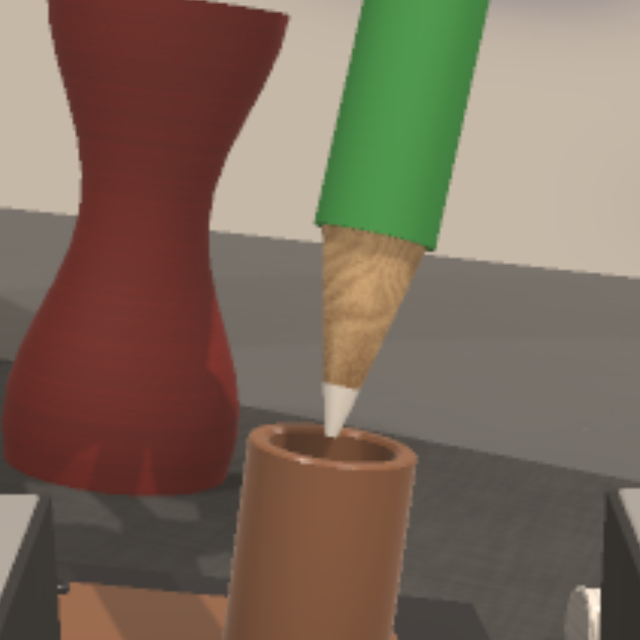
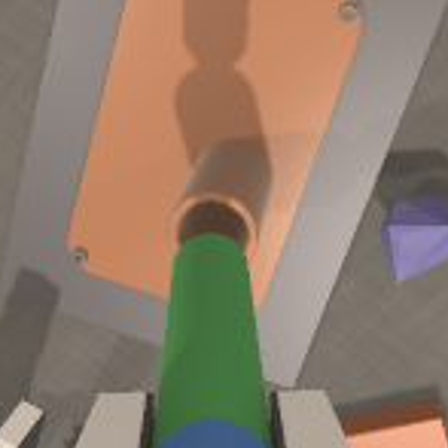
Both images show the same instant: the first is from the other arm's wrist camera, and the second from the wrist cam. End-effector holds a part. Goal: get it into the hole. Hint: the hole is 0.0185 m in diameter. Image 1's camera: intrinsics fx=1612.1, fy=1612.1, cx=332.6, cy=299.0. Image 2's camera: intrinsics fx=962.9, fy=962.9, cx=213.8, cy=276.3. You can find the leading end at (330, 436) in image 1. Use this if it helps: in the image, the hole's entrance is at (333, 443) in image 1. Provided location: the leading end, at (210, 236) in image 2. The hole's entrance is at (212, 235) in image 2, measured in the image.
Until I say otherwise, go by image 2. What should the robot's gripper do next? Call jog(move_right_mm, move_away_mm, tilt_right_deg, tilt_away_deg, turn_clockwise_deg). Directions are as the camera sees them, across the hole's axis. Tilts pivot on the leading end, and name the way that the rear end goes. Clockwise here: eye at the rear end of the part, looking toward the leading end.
jog(0.4, 0.1, -6, 10, 0)
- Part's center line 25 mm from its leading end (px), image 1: (368, 263)
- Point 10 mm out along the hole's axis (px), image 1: (342, 374)
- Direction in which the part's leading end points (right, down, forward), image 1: [-0.21, 0.98, -0.04]
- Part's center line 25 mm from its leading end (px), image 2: (210, 264)
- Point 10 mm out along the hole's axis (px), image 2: (206, 250)
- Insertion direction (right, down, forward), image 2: [0.14, -0.43, 0.89]
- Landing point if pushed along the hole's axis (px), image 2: (210, 234)
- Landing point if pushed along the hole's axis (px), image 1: (329, 443)
